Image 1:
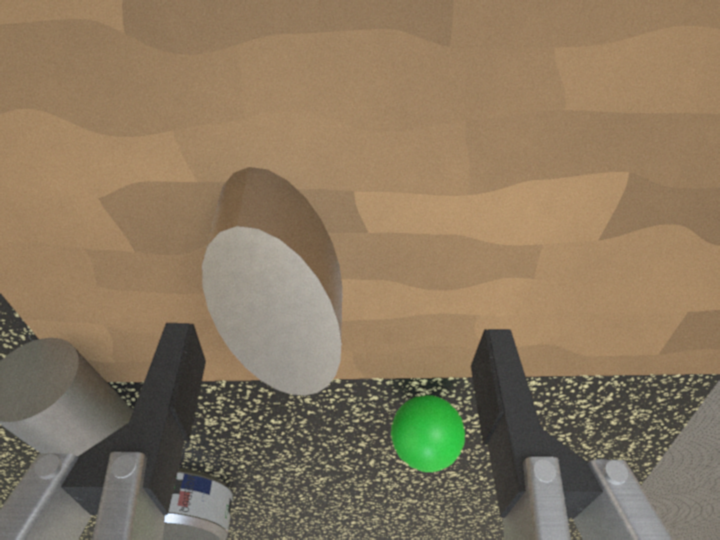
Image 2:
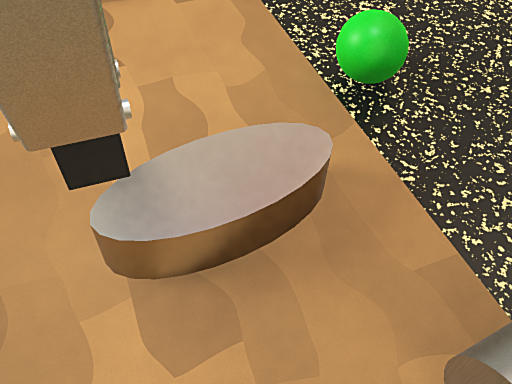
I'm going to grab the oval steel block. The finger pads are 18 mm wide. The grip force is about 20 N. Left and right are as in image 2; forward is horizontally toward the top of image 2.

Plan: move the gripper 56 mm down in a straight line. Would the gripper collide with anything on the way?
Yes.
